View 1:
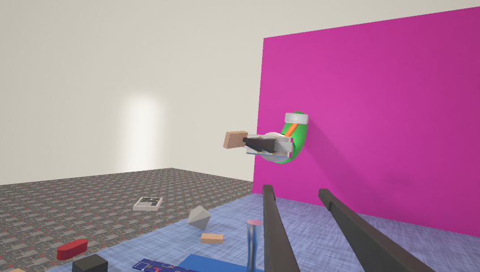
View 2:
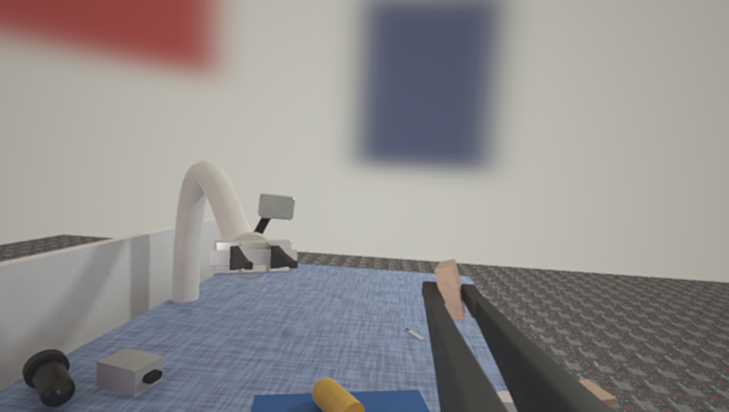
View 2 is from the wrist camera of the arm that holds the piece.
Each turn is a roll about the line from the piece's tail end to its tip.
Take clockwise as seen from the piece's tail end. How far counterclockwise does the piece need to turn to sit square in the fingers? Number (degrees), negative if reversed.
-16
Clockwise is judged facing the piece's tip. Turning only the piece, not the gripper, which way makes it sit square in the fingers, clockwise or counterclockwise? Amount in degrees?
Counterclockwise, 16°
